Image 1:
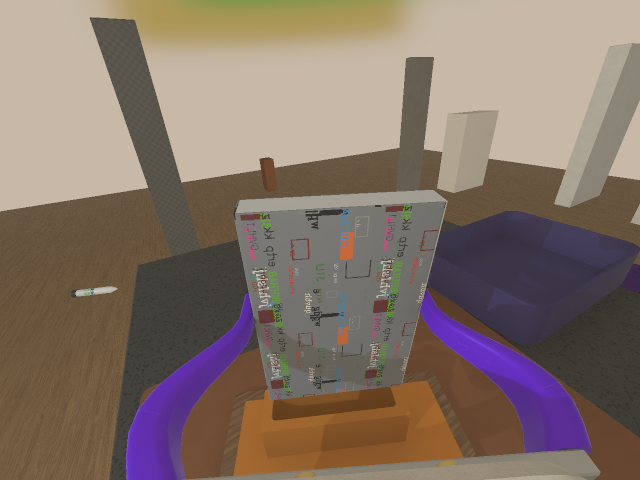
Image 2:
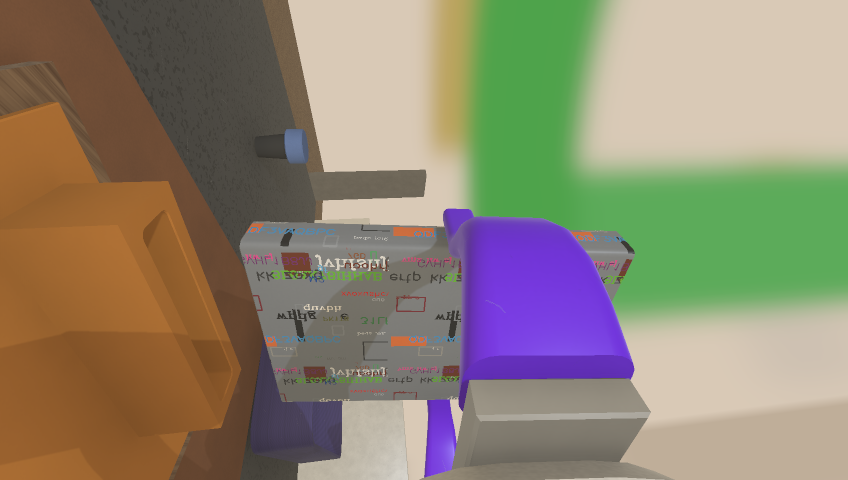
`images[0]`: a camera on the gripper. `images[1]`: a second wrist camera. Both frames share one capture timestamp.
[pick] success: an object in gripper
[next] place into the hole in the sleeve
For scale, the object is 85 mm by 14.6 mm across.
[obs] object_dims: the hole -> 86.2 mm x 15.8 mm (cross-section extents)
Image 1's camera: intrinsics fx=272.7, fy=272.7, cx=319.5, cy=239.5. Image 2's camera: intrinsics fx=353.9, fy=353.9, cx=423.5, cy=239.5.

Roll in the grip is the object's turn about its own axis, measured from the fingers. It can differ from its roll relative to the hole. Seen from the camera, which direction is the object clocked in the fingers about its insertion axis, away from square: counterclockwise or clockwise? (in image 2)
counterclockwise
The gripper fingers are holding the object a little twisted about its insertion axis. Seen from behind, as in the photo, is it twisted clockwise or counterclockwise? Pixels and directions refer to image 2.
Counterclockwise
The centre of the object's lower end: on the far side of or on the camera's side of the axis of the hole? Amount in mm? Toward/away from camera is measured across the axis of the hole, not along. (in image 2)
Camera's side, 2.0 mm
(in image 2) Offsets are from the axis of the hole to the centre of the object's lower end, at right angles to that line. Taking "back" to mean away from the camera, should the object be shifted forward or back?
back
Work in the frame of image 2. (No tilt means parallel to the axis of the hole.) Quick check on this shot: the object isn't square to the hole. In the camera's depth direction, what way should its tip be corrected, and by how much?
Toward the camera, 2°
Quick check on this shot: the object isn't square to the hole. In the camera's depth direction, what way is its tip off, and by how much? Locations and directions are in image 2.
Away from the camera, 2°
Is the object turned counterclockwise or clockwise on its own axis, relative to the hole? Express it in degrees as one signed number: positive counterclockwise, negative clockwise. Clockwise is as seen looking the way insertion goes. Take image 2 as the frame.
1
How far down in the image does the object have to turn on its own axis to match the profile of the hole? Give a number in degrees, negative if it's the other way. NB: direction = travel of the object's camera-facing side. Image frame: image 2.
-1
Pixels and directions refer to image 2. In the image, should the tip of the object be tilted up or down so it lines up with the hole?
down
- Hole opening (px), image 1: (333, 401)
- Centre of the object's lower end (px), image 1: (335, 382)
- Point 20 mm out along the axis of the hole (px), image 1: (332, 383)
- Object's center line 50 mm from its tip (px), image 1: (337, 329)
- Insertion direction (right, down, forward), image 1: [0.05, 0.89, 0.45]
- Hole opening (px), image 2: (197, 317)
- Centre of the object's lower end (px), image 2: (269, 323)
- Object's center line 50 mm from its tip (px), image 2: (399, 323)
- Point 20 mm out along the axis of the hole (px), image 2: (252, 313)
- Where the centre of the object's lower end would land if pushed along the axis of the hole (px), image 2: (194, 329)
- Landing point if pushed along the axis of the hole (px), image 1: (336, 407)
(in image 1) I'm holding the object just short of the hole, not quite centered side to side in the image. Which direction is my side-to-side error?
Rightward.
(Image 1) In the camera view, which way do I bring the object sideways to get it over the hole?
To the left
